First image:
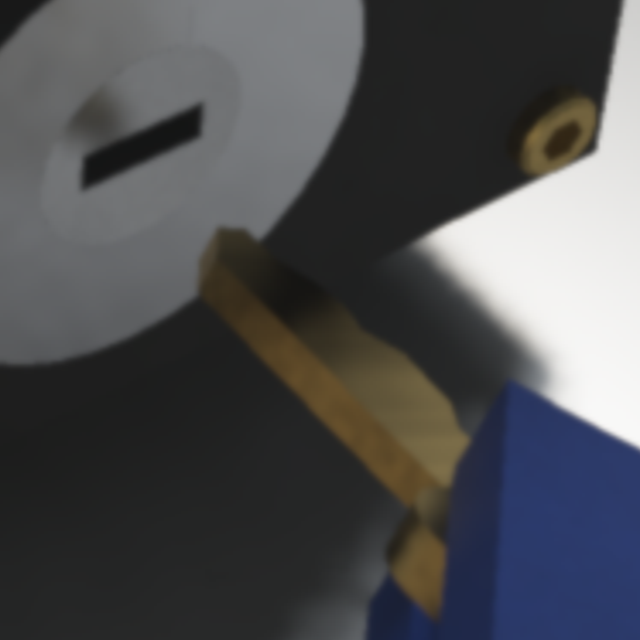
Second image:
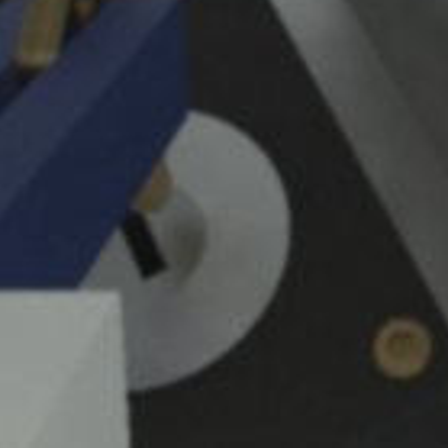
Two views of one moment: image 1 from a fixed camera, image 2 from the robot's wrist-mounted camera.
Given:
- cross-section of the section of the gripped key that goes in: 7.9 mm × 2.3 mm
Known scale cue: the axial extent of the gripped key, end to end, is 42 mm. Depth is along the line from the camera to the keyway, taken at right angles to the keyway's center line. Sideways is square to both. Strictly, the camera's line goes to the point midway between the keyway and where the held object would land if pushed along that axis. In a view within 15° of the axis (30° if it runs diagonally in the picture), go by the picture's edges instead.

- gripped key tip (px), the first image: (222, 243)
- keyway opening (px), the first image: (142, 146)
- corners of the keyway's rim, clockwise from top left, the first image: (81, 155), (204, 99), (201, 136), (79, 192)
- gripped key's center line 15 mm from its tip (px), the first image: (386, 408)
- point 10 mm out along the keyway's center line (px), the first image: (247, 251)
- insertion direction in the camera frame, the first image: [-0.55, -0.58, 0.60]
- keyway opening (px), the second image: (141, 242)
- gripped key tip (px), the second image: (160, 189)
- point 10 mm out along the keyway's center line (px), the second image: (119, 204)
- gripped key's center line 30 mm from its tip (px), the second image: (90, 49)
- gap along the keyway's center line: 5.6 mm
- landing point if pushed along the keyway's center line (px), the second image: (170, 210)
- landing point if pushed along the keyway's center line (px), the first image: (163, 185)
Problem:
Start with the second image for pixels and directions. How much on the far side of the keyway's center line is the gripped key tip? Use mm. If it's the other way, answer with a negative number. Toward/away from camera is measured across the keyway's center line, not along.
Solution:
1.5
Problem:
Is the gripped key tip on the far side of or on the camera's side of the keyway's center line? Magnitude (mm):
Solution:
far side, 1.5 mm
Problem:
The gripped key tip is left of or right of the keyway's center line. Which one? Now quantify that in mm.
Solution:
right, 4.2 mm
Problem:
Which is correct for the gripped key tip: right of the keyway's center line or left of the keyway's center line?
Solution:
right
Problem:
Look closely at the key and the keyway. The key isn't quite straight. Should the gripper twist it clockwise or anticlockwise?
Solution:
anticlockwise
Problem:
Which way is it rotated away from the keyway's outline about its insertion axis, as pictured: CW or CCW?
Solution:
CW
